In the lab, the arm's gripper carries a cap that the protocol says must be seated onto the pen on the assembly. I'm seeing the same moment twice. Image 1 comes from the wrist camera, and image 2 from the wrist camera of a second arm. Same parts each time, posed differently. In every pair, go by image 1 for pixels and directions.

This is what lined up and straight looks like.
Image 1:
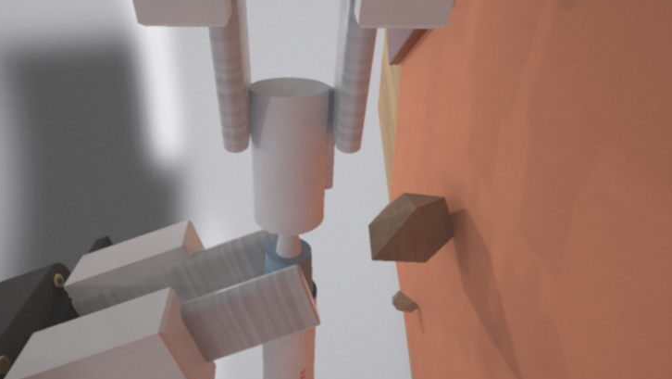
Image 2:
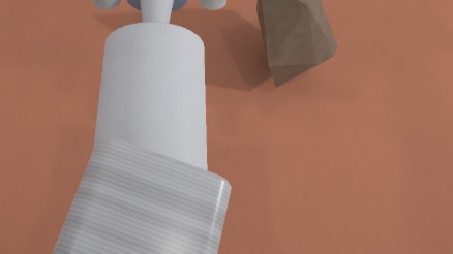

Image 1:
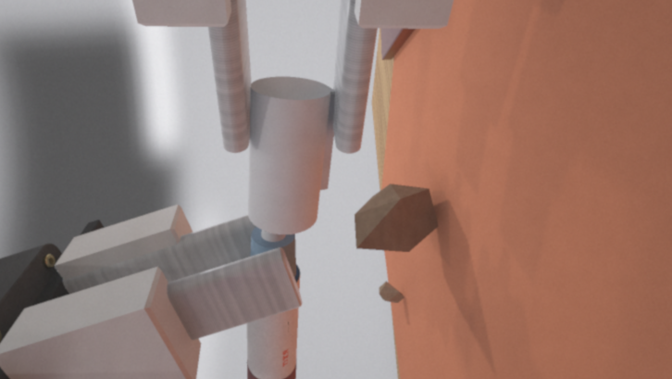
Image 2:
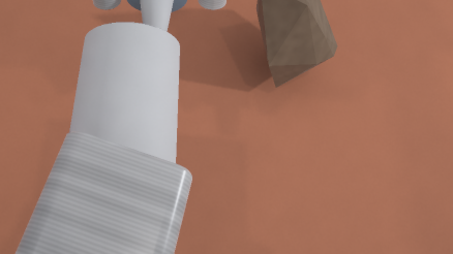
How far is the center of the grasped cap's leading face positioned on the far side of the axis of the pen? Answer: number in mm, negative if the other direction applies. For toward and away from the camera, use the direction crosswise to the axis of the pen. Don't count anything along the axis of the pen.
-4.7

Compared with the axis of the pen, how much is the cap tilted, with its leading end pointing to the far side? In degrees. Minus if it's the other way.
1

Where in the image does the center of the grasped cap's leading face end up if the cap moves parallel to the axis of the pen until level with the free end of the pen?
(282, 216)

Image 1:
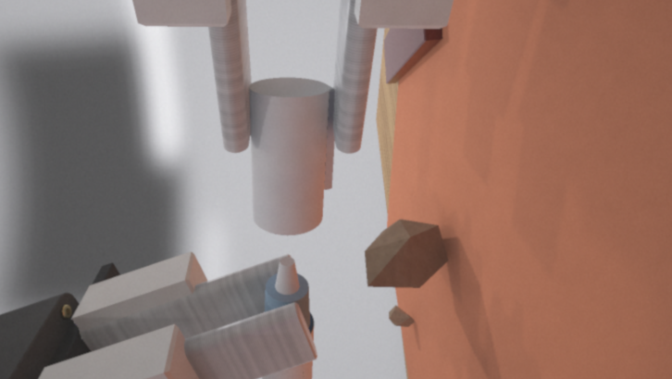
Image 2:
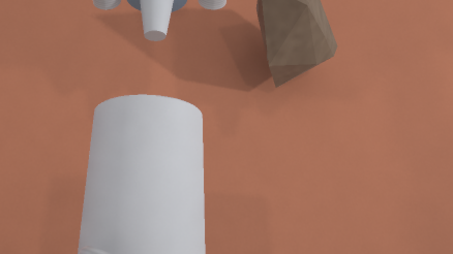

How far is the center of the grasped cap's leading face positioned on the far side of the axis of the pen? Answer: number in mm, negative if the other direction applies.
-0.6

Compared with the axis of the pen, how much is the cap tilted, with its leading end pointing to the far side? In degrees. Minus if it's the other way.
0

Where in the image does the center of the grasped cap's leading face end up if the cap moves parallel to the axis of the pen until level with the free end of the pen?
(287, 262)

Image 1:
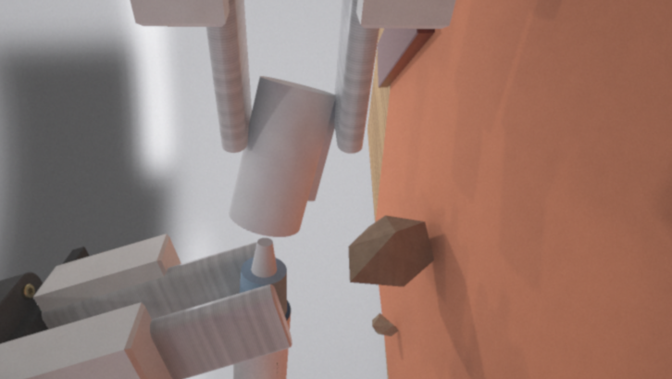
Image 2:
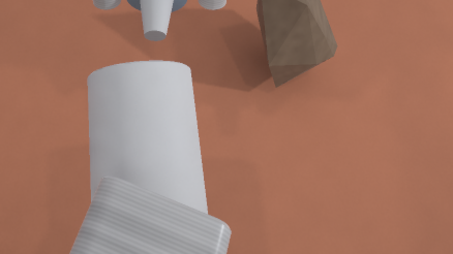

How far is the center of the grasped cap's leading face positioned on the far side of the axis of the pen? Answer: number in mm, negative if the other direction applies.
-2.8

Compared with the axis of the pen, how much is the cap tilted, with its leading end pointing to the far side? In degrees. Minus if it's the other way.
-8

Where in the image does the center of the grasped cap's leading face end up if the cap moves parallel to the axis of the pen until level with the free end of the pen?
(263, 247)
